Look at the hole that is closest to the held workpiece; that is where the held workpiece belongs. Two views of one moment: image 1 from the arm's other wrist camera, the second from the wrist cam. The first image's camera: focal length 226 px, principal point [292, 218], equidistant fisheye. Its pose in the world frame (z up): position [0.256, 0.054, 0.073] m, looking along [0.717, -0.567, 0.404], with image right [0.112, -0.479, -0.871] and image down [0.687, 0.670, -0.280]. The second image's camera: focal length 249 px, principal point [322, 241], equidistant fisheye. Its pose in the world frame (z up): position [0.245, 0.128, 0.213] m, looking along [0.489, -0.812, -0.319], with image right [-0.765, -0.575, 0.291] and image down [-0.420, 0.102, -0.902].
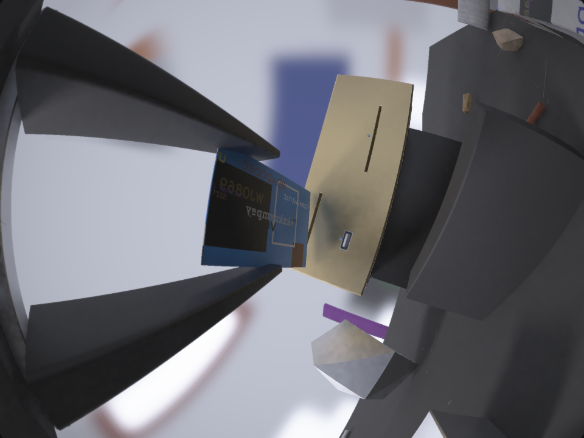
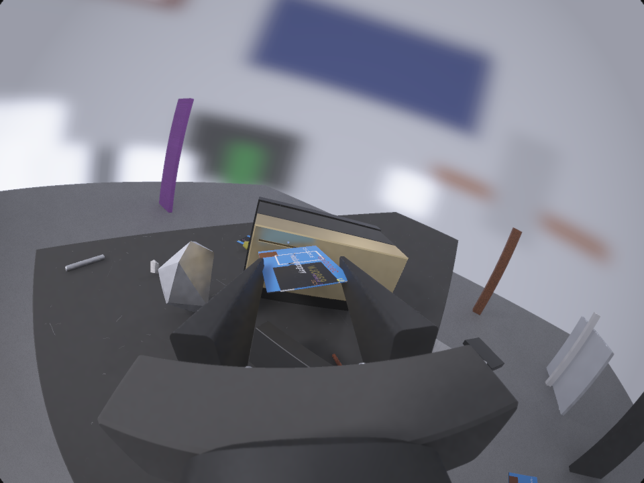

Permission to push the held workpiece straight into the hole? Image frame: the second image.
Not yet. Tilt the held workpiece's back end 8° left and 8° away from the camera, pivoting on its tip. Roll it 17° clockwise, as seen from its back end. Then push it straight in.

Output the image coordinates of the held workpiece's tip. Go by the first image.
[307, 229]

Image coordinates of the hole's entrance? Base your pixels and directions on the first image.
[310, 228]

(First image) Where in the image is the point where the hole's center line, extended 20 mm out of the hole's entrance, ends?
[300, 228]

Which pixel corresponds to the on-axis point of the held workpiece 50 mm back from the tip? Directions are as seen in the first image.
[263, 215]

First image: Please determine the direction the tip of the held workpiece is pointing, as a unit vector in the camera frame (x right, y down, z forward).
[0.52, 0.18, 0.83]

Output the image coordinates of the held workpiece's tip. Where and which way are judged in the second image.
[287, 249]

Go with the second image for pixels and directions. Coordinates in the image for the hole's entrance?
[287, 246]

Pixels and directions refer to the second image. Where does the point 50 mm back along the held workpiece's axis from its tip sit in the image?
[299, 267]

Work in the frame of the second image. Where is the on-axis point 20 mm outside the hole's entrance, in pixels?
[288, 255]

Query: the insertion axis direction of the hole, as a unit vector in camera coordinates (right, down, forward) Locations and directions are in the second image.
[-0.18, -0.38, 0.91]

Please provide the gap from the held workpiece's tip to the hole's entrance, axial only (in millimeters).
6.4 mm

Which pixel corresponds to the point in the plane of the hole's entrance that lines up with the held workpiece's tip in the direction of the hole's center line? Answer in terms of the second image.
[287, 246]

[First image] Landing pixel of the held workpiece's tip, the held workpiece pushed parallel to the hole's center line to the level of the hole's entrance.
[310, 229]
